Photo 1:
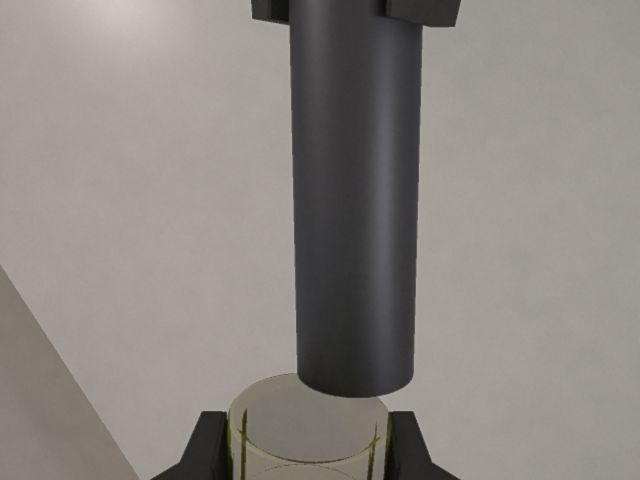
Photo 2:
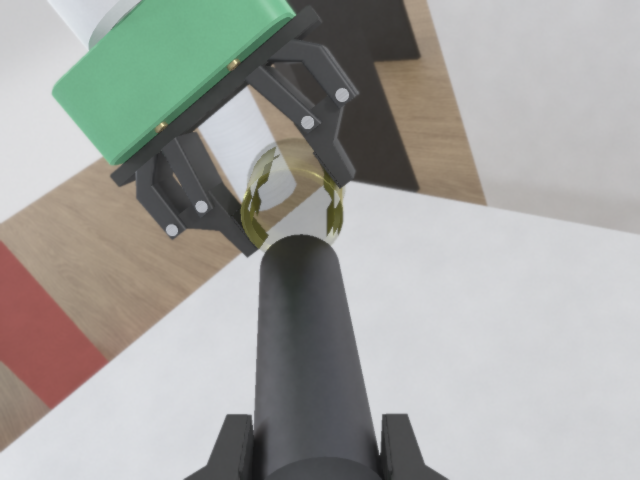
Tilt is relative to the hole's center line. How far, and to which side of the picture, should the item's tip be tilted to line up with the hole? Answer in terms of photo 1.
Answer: 4° to the left
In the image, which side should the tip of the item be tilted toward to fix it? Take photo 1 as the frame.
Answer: Left
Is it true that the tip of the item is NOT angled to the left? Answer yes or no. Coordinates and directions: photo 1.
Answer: yes
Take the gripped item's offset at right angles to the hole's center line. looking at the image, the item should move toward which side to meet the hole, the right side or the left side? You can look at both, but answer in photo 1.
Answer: the left side
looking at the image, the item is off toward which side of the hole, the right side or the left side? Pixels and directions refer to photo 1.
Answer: the right side
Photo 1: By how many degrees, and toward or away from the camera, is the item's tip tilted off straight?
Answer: 3 degrees, toward the camera.
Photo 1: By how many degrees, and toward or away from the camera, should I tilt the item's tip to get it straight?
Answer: 3 degrees, away from the camera.
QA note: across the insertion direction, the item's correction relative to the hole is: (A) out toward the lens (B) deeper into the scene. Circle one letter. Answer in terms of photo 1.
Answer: A
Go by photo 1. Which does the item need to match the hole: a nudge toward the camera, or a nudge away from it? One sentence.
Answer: It needs a nudge toward the camera.
